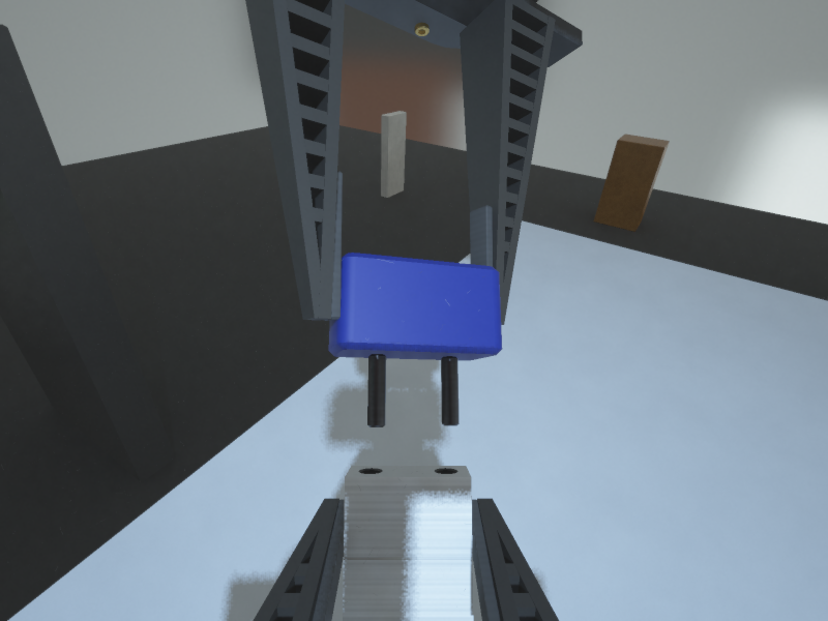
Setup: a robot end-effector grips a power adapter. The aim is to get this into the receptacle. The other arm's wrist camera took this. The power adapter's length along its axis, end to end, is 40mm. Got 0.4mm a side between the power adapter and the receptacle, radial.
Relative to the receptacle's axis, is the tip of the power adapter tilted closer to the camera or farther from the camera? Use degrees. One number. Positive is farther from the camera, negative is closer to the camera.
-6

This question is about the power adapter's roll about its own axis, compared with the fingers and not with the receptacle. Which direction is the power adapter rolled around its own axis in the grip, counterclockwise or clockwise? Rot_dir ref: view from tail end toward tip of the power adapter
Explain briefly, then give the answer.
Across its tip, its midline runs from [367, 427] to [458, 425]
Square in the fingers, that would run from [372, 427] to [452, 425]
So it's rolled about 15° clockwise
Final answer: clockwise

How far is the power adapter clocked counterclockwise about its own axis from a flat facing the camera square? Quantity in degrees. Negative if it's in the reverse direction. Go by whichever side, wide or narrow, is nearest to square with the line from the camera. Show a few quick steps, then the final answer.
Across its tip, its midline runs from [367, 427] to [458, 425]
Square to the camera, that would run from [367, 426] to [461, 426]
So it's rolled about 17° counterclockwise
Final answer: 17

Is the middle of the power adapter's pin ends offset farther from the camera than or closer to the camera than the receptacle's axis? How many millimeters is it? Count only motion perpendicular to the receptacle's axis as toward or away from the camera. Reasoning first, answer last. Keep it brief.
Tip at [414, 426], receptacle at [408, 471]
Gap along the axis ≈ 11.8 mm
Pushed straight in, it lands at [414, 476]
Its miss has a component of 5.1 px closer to the camera
Scale that way ≈ 1.06 px/mm
Offset = 5.1 / 1.06 = 4.8 mm
Final answer: closer, 4.8 mm

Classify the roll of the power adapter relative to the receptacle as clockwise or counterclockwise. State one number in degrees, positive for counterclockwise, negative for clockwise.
17

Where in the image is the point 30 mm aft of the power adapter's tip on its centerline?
[414, 306]

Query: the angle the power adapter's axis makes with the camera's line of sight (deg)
87 degrees

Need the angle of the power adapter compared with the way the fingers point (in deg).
7 degrees

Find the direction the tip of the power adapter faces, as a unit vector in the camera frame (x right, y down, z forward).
[0.00, 0.98, -0.20]

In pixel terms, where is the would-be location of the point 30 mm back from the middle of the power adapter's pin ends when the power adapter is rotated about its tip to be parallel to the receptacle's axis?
[414, 304]
